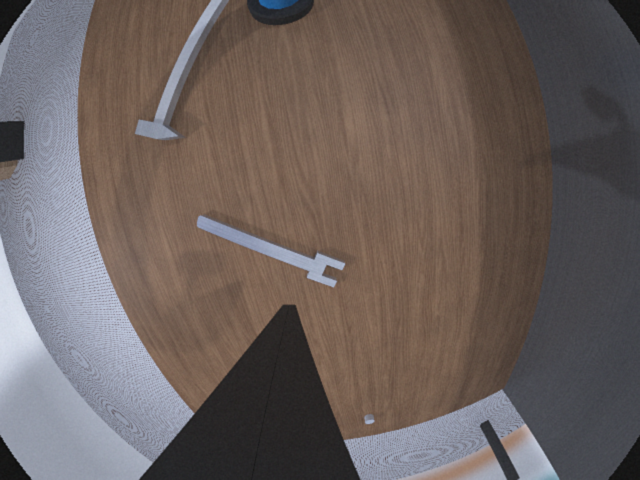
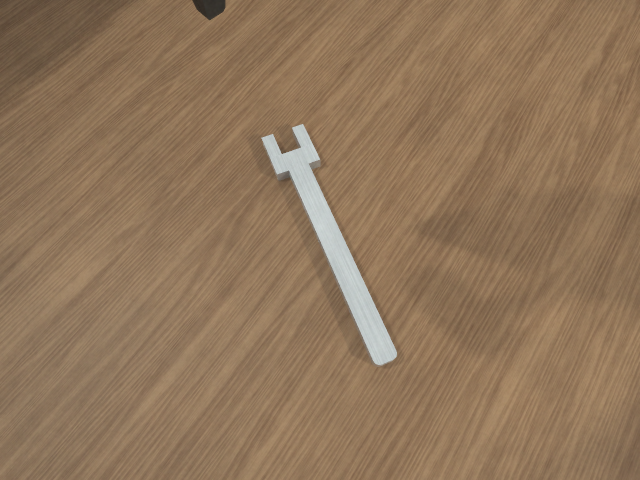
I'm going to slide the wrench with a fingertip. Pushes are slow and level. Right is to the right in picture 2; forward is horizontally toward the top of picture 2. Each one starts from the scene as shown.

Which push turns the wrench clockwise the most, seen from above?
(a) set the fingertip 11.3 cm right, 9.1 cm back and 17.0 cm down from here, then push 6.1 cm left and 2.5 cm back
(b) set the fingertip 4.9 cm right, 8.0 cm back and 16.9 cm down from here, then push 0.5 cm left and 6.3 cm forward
(a)
